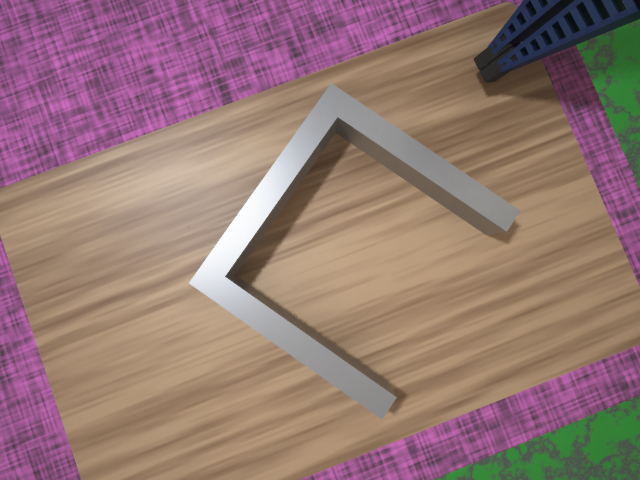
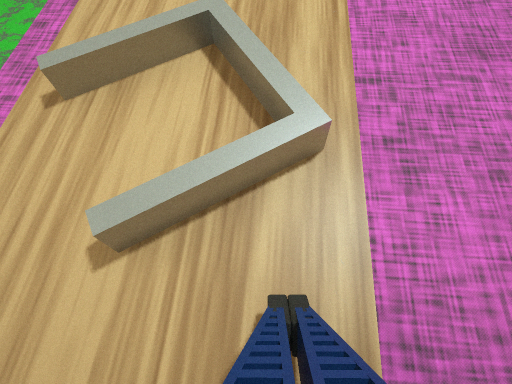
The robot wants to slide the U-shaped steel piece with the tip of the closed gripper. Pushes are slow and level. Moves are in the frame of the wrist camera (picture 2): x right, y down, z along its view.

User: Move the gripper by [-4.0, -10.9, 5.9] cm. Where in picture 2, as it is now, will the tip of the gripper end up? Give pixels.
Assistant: [219, 113]

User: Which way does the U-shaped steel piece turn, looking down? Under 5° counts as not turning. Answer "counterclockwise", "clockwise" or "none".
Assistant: none

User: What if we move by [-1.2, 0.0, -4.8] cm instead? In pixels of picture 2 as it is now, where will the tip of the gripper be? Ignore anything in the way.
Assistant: [265, 368]

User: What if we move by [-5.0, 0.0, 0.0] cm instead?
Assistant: [182, 309]
